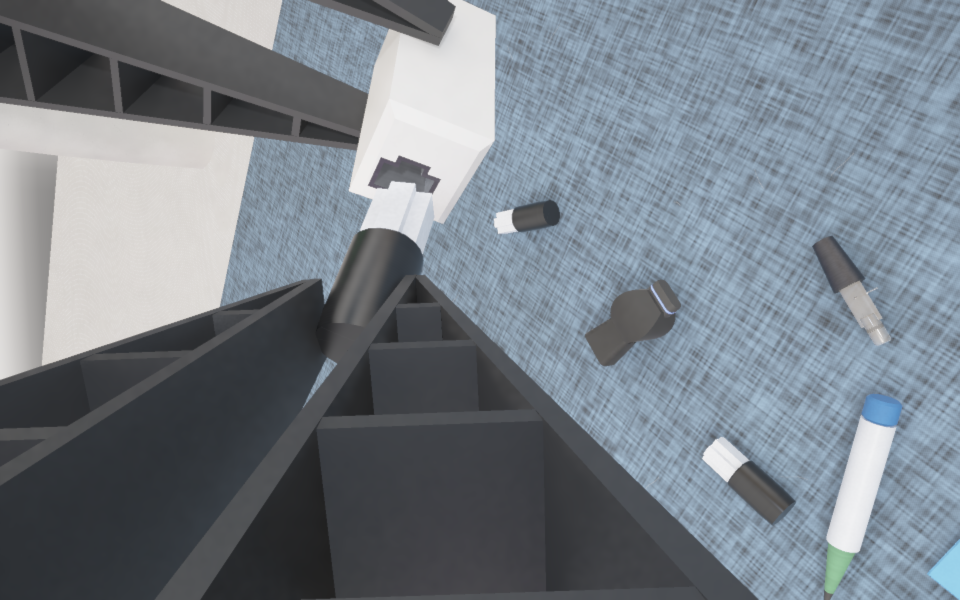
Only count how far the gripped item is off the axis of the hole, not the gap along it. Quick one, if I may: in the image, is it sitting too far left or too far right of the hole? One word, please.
right
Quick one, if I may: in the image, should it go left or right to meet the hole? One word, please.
left
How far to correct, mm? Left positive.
1.1 mm
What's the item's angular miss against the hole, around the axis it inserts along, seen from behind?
27 degrees counterclockwise
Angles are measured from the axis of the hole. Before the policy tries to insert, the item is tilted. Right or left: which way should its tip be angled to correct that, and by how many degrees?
Left, 9 degrees
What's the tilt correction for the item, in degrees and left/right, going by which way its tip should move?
9° left
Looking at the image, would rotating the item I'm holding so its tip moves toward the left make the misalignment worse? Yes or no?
No
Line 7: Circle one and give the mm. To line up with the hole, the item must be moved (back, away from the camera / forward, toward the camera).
Back, away from the camera, 4.2 mm
